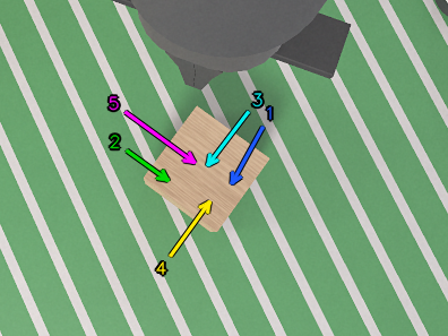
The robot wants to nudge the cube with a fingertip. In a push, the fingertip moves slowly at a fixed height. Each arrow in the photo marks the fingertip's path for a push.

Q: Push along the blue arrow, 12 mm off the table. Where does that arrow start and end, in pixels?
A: From (262, 127) to (232, 182)

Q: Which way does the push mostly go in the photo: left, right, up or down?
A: down

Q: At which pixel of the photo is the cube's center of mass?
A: (203, 172)

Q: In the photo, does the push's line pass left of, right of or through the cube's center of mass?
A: Right of it

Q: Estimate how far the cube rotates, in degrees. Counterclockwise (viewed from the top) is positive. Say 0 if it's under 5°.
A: -34
